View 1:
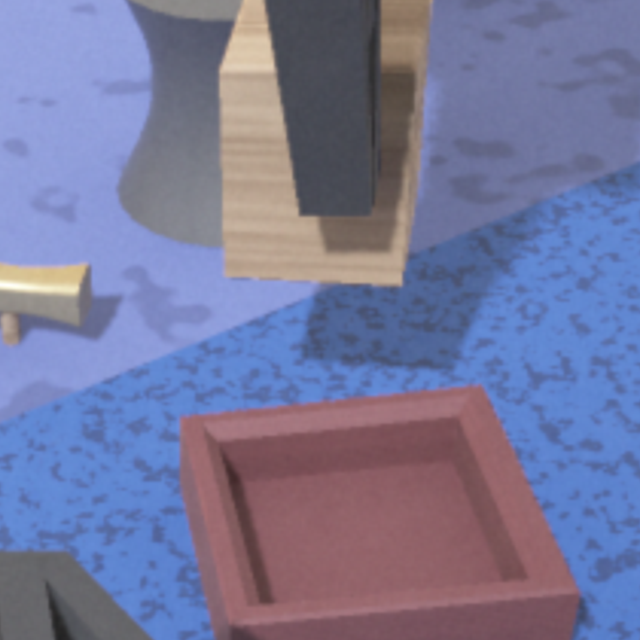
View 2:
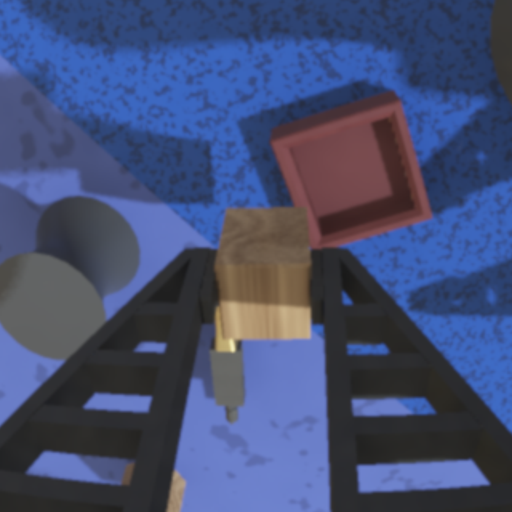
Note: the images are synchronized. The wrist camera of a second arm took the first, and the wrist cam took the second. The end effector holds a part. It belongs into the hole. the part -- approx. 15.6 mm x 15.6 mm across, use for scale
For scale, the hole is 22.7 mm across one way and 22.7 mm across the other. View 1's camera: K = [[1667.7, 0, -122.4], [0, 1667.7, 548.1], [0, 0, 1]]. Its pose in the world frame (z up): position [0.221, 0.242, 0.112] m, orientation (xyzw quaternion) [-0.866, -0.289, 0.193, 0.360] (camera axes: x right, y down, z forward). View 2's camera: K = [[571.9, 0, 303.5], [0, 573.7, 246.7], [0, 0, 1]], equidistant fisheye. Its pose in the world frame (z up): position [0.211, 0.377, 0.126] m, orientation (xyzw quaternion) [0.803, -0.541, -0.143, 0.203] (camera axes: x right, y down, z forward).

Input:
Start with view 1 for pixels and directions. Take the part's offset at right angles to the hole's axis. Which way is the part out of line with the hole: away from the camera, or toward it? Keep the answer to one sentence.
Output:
It is out of line away from the camera.

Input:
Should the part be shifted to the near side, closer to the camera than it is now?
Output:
Yes
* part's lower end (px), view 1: [322, 235]
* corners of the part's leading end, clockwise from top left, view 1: [255, 189], [412, 194], [396, 286], [230, 278]
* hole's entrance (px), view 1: [365, 494]
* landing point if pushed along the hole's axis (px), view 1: [314, 368]
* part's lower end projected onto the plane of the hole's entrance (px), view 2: [272, 209]
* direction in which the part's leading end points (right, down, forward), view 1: [0.16, 0.71, 0.69]
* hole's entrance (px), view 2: [354, 181]
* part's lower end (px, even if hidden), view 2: [267, 241]
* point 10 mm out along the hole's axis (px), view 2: [358, 200]
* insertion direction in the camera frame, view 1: [0.13, 0.73, 0.67]
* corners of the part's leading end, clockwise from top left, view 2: [228, 209], [304, 208], [304, 272], [233, 273]
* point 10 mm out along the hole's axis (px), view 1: [372, 407]

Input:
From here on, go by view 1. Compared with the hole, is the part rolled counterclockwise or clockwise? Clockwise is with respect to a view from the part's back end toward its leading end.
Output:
clockwise

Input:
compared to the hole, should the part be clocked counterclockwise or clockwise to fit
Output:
counterclockwise

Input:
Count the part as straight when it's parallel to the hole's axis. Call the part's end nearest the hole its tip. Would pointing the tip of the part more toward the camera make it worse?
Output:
No

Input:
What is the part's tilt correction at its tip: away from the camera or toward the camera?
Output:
The tip needs 2° toward the camera.
